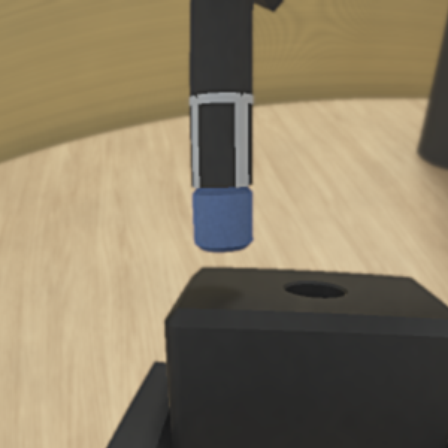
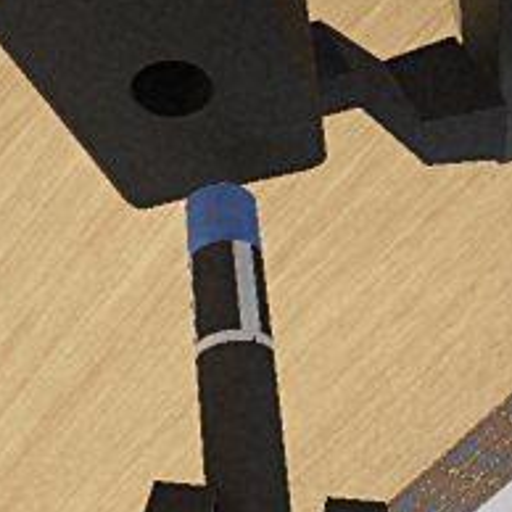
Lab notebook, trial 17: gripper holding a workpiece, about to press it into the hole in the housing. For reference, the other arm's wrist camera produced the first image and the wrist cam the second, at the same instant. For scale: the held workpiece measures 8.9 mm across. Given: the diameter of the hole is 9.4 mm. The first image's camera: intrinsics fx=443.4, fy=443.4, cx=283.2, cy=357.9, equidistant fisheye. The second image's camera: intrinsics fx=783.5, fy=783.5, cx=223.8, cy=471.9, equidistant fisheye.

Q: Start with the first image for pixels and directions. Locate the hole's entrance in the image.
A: (315, 288)

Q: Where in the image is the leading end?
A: (223, 247)

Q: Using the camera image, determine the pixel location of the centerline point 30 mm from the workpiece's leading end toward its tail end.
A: (221, 47)

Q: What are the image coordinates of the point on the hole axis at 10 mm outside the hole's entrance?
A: (320, 225)

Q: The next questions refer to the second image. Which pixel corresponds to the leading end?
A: (220, 199)

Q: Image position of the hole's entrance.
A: (172, 92)

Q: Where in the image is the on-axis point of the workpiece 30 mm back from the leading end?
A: (240, 419)

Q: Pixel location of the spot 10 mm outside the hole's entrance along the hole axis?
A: (169, 153)

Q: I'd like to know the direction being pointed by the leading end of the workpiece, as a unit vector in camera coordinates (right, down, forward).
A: [-0.08, -0.95, 0.30]

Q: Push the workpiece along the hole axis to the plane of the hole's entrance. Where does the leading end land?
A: (219, 164)

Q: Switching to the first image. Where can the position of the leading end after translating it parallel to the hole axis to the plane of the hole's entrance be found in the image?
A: (223, 286)

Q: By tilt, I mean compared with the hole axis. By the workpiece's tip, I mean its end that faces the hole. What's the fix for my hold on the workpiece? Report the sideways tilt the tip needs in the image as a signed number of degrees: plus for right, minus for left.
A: -3°

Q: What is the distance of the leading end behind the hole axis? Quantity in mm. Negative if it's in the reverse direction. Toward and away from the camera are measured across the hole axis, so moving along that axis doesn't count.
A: -1

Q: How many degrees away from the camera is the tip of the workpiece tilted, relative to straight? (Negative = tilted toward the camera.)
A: 3°

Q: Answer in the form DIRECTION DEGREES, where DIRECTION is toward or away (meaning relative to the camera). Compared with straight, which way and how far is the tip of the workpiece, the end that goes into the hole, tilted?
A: away 3

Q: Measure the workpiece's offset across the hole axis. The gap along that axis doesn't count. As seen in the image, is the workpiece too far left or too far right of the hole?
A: Too far left

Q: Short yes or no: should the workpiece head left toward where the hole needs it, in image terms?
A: No
